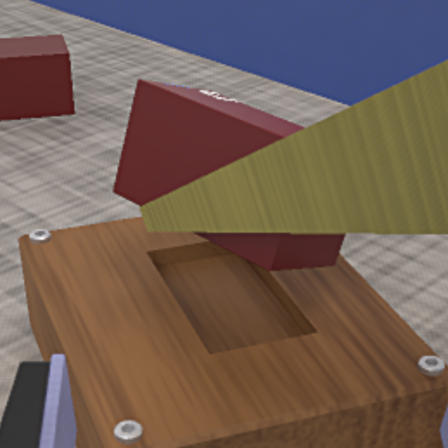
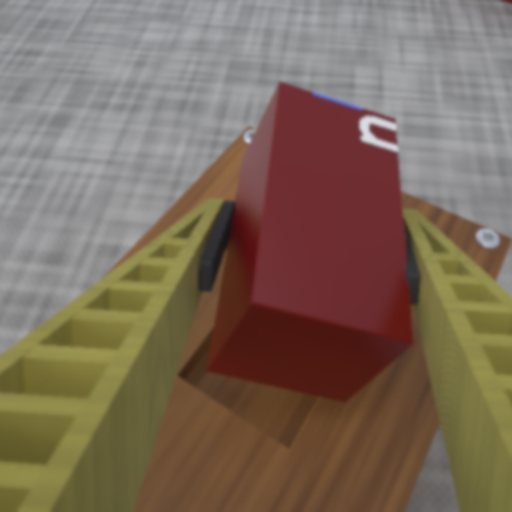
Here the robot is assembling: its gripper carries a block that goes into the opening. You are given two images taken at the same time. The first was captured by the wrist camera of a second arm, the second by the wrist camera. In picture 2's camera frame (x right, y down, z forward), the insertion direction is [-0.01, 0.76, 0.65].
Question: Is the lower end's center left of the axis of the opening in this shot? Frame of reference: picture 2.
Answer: Yes
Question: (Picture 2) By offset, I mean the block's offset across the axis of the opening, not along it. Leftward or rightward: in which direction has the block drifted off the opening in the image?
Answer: Leftward
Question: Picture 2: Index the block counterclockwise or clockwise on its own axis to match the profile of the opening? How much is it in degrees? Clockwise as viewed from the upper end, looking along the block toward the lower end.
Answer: 27.4° clockwise
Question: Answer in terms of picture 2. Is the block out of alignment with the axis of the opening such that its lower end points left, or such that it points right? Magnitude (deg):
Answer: 19.8° left
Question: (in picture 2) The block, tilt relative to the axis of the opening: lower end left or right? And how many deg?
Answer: 19.8° left
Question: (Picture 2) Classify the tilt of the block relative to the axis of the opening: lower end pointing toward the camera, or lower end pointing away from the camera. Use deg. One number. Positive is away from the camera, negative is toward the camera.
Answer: 3.4
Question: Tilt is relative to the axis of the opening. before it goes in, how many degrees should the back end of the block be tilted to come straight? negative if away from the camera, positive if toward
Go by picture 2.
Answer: -3.4°
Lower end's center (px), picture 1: (222, 229)
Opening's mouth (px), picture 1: (226, 289)
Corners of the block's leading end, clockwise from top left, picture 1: (112, 192), (183, 194), (334, 266), (269, 271)
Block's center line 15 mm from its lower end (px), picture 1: (239, 167)
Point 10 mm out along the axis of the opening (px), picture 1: (227, 254)
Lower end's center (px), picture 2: (287, 266)
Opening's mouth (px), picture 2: (295, 311)
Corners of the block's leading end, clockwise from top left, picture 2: (241, 158), (346, 189), (345, 403), (205, 372)
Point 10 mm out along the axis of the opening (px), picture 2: (295, 287)
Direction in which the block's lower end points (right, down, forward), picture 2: [-0.34, 0.67, 0.66]
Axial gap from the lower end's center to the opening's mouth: 17.4 mm
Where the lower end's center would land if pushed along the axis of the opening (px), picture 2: (286, 310)
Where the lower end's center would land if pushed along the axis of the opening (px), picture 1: (220, 291)
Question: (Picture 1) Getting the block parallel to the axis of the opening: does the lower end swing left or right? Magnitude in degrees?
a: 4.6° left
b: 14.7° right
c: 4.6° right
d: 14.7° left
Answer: b
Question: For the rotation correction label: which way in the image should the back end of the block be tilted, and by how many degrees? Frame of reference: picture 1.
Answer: Left, 14.7°
